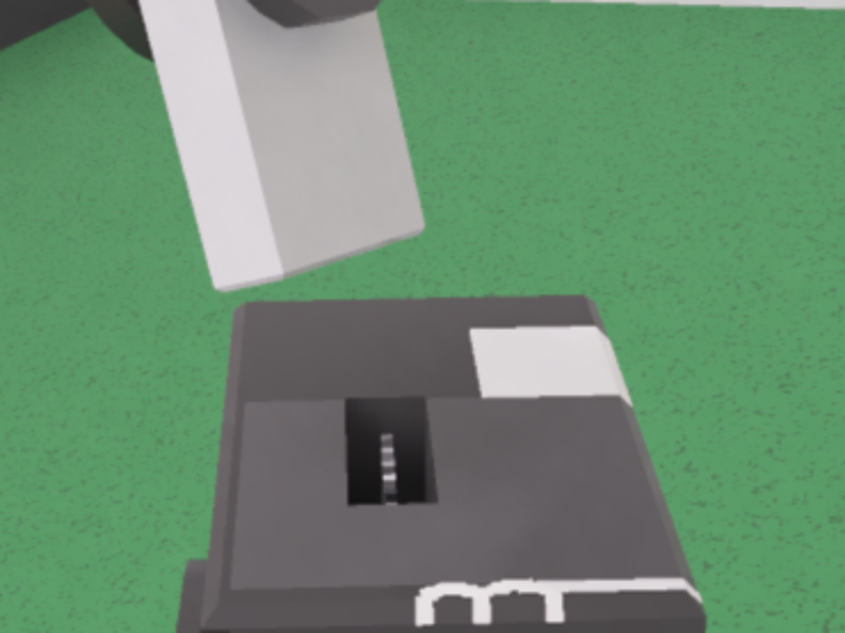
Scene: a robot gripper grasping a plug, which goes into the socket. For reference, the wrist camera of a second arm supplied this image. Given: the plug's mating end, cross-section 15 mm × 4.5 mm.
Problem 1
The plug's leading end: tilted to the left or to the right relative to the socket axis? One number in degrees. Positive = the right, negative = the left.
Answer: 13
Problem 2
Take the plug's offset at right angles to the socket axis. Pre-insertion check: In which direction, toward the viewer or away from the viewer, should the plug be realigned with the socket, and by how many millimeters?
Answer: Away from the viewer, 5.1 mm
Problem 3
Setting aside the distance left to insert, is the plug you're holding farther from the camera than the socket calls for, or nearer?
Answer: Nearer
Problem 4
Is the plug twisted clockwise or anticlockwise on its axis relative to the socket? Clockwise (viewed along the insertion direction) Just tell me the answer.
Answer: Clockwise
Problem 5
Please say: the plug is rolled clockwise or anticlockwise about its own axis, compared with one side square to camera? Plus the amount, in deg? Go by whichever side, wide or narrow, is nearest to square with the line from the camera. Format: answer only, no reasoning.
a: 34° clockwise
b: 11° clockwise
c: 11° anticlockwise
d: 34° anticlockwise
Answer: a
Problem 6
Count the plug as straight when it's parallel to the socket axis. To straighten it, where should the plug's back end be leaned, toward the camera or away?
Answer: It should be leaned toward the camera.
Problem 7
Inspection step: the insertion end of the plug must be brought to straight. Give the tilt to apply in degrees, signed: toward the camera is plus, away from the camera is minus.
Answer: -16°
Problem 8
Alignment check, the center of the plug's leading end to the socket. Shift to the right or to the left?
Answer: Right
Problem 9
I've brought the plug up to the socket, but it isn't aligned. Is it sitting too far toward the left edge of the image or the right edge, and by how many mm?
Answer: The left edge, 3.5 mm
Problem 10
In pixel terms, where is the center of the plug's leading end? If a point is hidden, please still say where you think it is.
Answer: (326, 261)
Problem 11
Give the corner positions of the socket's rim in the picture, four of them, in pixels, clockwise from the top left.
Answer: (344, 398), (425, 396), (439, 503), (347, 505)
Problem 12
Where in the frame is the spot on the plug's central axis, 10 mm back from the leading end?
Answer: (280, 77)
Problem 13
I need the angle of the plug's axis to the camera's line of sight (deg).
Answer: 87
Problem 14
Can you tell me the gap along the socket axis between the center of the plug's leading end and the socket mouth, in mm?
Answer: 13.6
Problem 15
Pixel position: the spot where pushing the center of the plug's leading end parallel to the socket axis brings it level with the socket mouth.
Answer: (332, 484)
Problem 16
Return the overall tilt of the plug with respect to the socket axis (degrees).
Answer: 20
